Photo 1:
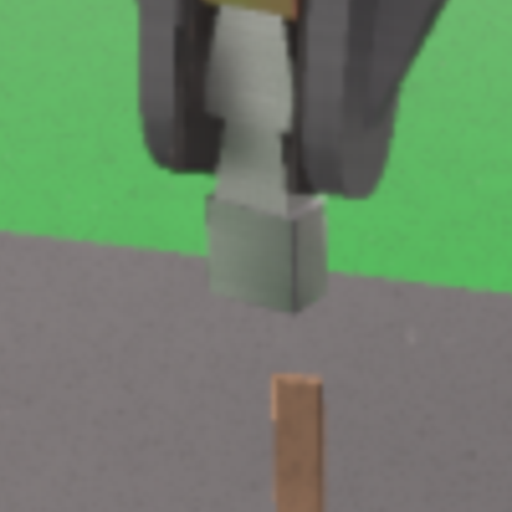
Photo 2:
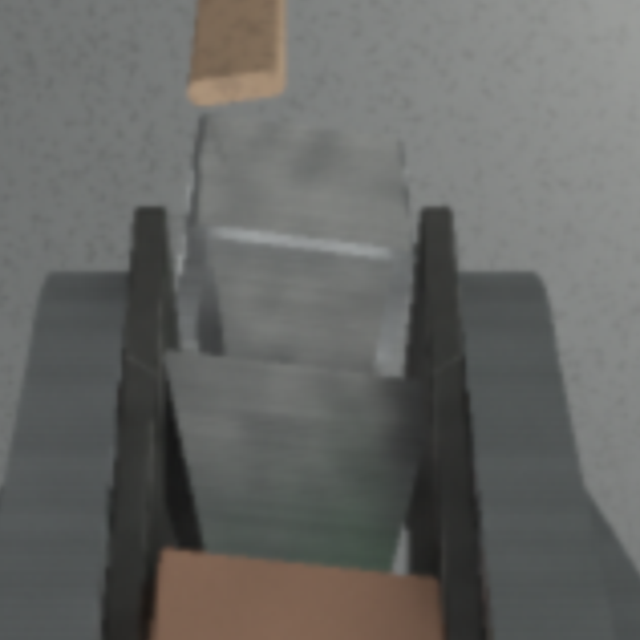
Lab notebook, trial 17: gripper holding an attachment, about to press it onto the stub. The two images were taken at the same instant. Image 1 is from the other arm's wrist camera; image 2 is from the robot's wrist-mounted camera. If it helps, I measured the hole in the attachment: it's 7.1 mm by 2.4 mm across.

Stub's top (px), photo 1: (297, 378)
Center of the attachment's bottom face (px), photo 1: (268, 294)
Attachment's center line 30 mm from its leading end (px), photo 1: (260, 50)
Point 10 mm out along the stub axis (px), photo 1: (295, 304)
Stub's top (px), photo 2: (236, 88)
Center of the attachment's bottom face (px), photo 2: (292, 178)
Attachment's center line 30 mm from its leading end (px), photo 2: (292, 521)
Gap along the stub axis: 10.4 mm
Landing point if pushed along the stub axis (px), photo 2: (292, 95)
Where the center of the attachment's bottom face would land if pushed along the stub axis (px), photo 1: (271, 371)

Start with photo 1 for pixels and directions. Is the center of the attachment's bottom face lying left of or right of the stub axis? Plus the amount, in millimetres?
Left, 3.3 mm

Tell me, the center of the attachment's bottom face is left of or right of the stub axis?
Left

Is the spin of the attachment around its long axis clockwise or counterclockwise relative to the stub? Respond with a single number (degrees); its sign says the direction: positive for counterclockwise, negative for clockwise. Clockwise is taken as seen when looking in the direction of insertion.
-18

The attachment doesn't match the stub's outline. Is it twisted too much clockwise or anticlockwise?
clockwise

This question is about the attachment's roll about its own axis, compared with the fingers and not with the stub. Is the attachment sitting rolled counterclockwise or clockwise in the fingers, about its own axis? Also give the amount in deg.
Clockwise, 9°

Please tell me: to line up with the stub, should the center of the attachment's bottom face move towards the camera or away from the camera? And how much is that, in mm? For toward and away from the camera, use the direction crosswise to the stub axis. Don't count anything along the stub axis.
Towards, 2.0 mm

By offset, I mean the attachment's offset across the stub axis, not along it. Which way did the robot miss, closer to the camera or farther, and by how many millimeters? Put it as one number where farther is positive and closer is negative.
+2.0 mm
